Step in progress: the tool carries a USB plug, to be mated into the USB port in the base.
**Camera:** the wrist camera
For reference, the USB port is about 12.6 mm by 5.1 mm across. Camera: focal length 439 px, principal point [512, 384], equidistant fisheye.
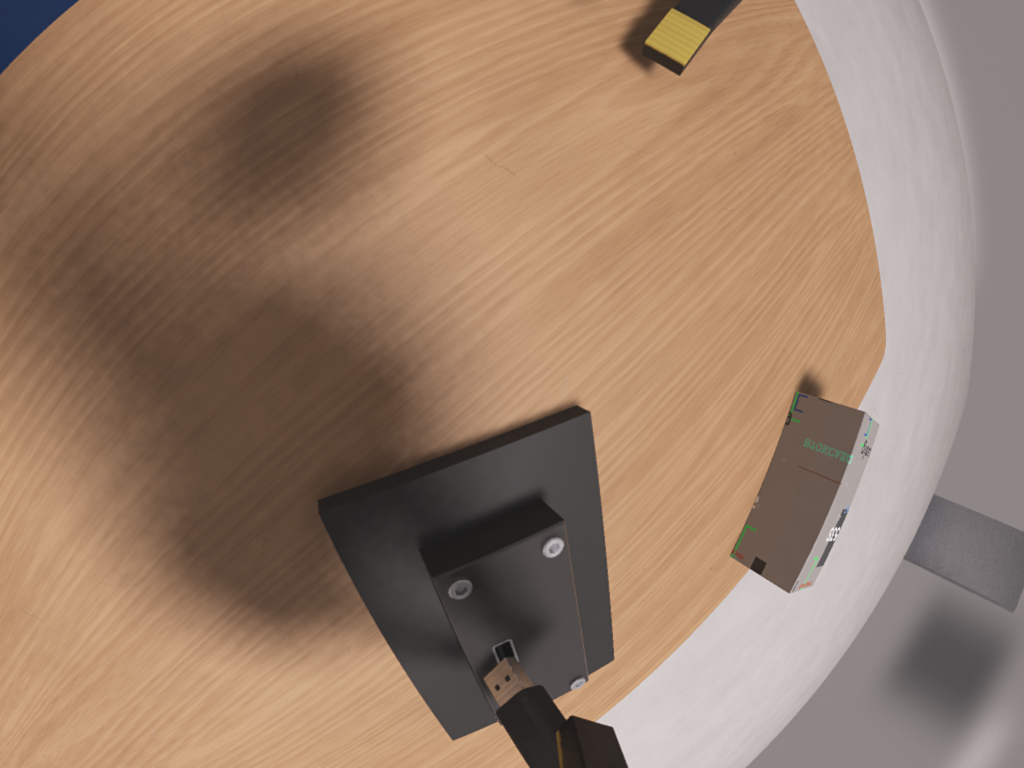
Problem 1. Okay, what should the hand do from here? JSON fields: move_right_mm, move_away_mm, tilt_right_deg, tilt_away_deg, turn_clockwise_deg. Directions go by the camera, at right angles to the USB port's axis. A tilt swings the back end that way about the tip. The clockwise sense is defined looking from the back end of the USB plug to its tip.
{"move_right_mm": 3.9, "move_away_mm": 0.2, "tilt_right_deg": 0, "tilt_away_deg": -16, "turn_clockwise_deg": -43}
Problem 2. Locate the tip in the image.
[498, 667]
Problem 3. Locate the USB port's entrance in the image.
[506, 655]
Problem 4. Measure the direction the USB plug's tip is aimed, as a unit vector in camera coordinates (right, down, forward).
[-0.48, -0.46, 0.75]
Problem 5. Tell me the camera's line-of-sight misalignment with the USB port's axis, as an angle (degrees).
54°
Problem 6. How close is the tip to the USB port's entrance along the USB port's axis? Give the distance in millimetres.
2.9 mm
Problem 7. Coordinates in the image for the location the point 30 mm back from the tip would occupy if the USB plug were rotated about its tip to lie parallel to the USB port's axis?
[546, 741]
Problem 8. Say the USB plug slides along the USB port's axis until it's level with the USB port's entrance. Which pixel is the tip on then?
[494, 660]
